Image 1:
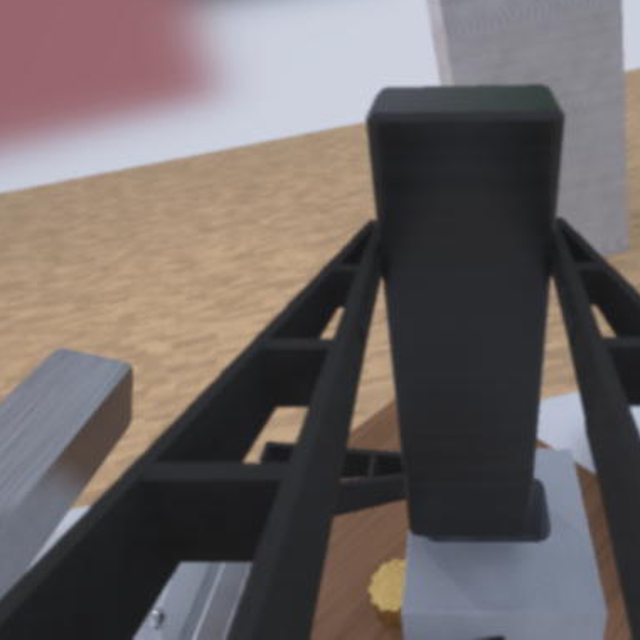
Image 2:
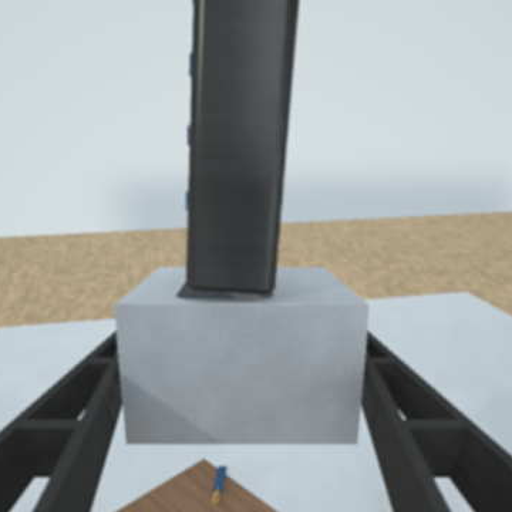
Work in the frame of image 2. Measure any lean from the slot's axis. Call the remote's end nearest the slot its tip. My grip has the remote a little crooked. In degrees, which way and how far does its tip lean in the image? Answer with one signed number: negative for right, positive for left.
4°
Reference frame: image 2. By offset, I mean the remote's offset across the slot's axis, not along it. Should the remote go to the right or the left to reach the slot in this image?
The left
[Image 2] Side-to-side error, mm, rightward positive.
1.1 mm
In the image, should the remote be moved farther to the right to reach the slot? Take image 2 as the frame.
No
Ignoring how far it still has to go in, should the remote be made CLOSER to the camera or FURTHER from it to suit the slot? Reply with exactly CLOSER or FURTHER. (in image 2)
FURTHER
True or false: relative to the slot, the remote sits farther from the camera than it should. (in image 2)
False
